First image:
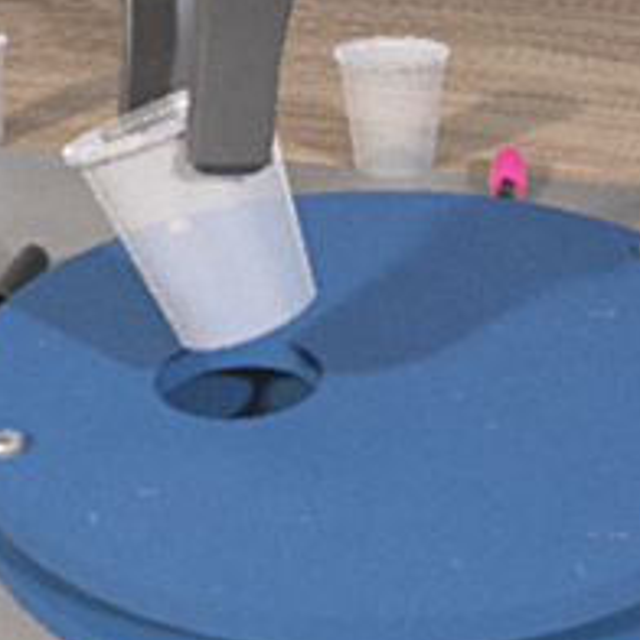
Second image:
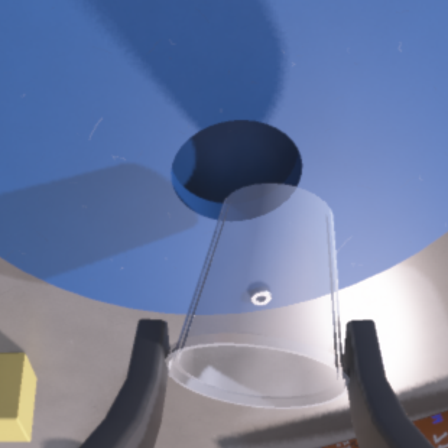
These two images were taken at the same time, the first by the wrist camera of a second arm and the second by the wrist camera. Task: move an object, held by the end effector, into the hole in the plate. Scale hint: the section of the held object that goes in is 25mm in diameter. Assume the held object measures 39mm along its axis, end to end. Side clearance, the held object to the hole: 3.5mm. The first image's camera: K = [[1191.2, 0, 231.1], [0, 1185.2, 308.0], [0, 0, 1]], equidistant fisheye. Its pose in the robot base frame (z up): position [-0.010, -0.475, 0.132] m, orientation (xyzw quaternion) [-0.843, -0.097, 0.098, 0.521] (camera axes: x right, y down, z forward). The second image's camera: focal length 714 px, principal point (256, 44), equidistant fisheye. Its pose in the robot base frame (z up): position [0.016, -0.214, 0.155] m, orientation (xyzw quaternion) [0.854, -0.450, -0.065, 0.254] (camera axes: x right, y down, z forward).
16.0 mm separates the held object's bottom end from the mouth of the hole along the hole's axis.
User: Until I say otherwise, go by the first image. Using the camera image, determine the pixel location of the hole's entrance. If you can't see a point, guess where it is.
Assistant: (238, 375)

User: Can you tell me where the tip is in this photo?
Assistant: (248, 315)

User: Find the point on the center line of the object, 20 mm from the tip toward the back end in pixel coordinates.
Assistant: (206, 213)

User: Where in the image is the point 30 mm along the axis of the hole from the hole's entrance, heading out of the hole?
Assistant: (227, 228)

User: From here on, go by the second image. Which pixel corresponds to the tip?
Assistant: (277, 215)

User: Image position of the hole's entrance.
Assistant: (237, 173)

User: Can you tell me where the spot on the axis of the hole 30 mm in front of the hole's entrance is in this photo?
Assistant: (251, 264)

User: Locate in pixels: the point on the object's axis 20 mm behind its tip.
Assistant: (267, 294)

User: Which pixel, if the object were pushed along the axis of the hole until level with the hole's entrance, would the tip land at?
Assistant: (268, 171)

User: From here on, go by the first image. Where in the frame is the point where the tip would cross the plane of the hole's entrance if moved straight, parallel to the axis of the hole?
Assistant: (253, 393)

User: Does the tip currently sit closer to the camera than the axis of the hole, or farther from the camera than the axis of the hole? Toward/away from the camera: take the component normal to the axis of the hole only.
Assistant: Closer

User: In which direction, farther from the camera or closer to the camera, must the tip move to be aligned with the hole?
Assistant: Farther

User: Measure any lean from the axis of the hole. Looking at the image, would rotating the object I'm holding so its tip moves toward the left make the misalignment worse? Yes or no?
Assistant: No

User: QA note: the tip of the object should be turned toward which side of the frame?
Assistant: Left

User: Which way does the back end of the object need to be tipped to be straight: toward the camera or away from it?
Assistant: The back end needs to be tipped toward the camera.

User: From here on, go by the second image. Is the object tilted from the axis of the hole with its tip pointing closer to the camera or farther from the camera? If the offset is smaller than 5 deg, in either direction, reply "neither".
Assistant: Closer

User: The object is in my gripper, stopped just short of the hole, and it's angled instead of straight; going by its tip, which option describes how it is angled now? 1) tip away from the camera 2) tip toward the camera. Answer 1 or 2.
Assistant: 2
